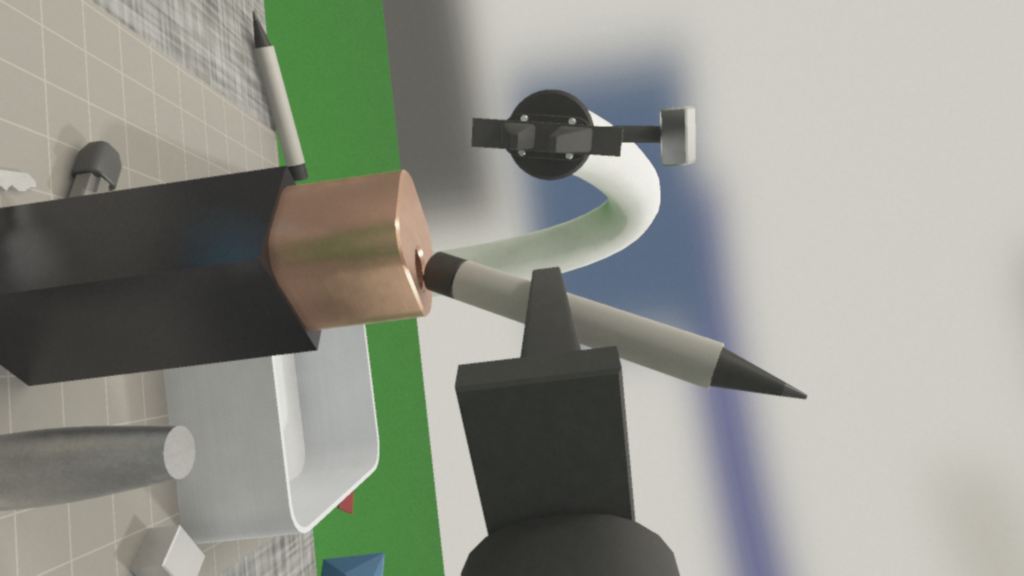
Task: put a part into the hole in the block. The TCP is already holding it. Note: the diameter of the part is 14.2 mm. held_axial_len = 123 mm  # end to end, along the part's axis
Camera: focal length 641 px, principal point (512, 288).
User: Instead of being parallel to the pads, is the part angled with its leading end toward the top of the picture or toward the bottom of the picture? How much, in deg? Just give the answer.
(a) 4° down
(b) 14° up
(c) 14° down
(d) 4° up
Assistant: b

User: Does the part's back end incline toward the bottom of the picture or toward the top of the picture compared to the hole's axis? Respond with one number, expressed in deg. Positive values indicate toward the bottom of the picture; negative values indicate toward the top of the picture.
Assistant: 23

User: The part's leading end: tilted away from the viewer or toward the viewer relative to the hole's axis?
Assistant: Away

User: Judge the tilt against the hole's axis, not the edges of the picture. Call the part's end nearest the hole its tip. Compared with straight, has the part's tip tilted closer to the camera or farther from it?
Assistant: Farther from the camera.
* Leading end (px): (433, 270)
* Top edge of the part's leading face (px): (436, 253)
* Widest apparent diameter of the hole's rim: 42 px
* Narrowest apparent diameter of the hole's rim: 9 px
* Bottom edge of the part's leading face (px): (429, 286)
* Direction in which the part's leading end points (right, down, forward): [-0.88, -0.29, 0.37]
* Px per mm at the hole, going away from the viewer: 0.6
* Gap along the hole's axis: 0.0041 m
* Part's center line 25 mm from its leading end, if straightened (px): (504, 260)
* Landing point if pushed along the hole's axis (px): (421, 271)
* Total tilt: 30°
